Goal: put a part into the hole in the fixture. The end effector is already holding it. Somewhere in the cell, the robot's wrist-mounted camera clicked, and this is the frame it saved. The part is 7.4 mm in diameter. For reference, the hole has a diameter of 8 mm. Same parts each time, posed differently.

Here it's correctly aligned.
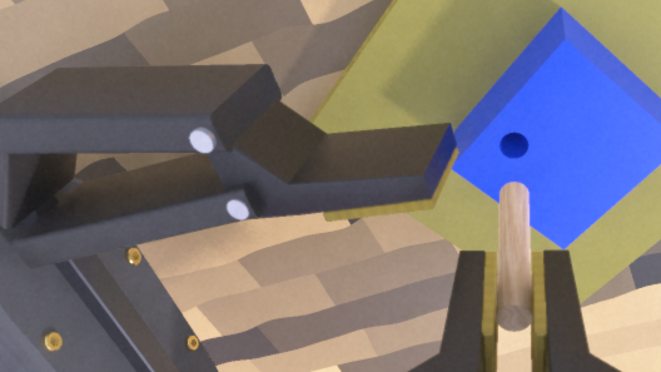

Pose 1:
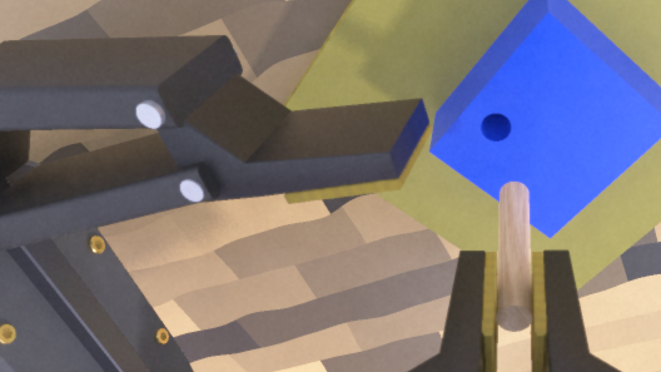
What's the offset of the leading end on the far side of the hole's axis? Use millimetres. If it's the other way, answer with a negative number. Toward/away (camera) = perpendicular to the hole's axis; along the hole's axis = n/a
8.3

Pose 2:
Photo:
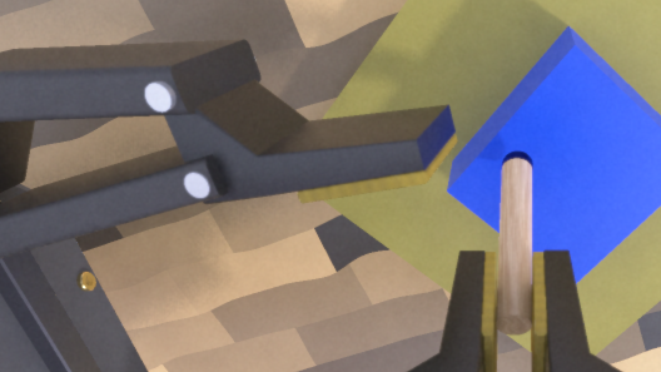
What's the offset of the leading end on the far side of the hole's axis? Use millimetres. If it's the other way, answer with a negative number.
-1.7

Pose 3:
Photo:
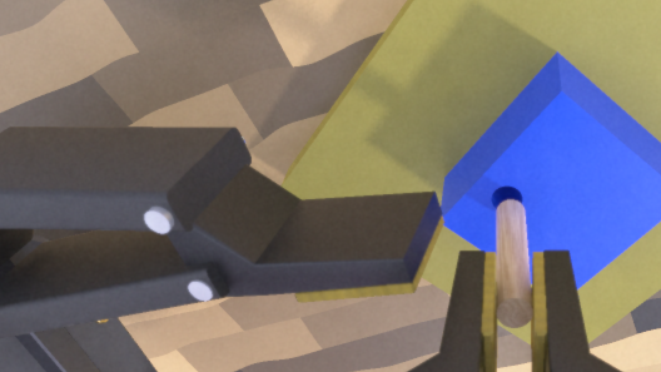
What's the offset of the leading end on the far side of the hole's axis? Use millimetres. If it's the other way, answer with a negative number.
1.9

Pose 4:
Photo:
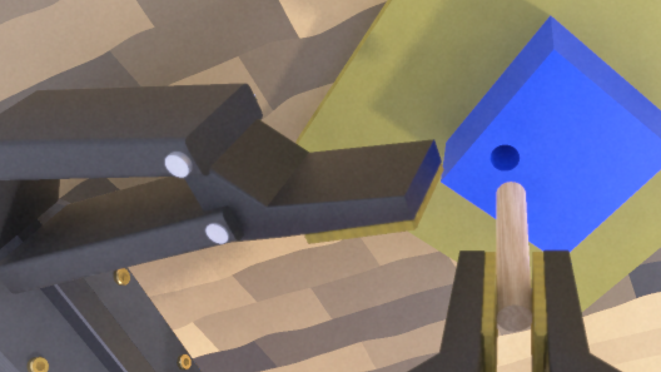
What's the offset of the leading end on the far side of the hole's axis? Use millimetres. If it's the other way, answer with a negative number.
-0.3

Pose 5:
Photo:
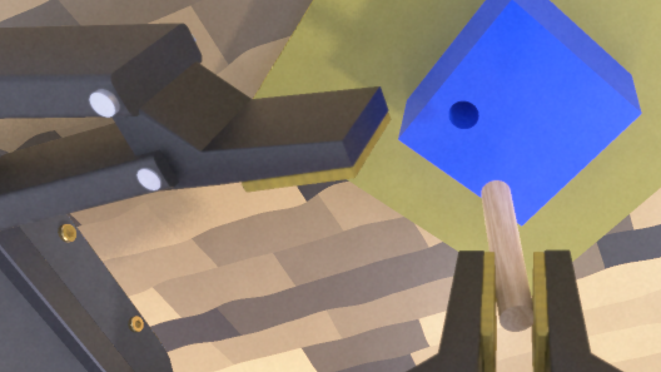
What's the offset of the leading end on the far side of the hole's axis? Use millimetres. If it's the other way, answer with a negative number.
9.1

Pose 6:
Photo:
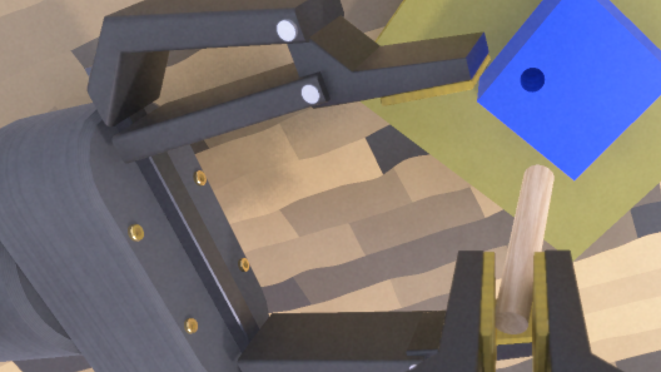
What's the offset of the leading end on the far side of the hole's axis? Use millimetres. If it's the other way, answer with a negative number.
-1.6

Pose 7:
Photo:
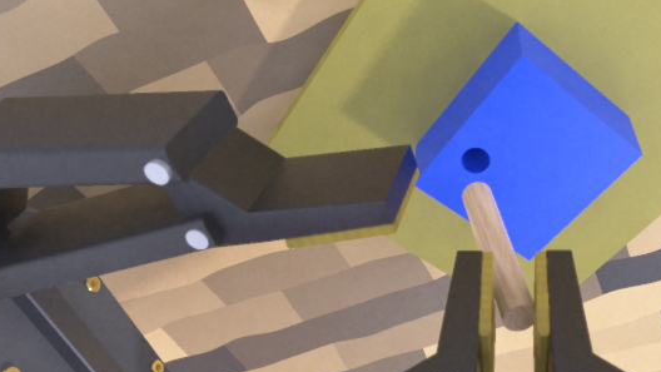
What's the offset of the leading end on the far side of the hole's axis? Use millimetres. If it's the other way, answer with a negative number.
-3.6
